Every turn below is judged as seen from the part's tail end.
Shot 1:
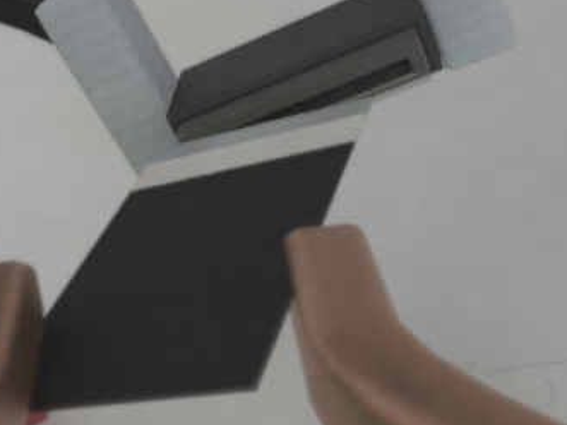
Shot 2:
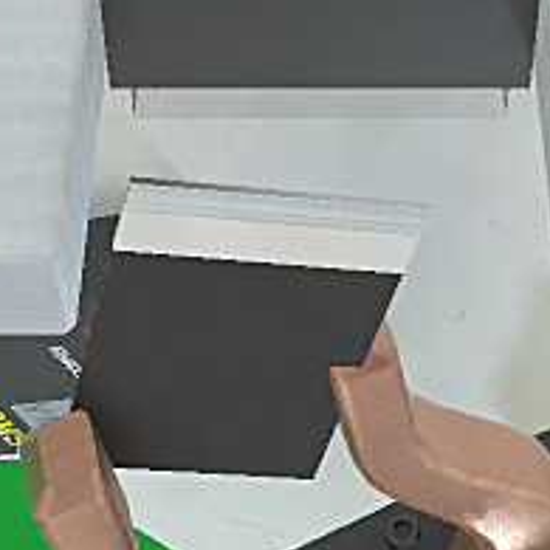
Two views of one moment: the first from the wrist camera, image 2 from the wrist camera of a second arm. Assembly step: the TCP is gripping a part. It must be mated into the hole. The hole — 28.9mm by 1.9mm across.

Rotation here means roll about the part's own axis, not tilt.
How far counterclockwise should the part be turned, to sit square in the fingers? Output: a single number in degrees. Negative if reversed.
-18
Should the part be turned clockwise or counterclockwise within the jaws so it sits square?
Clockwise
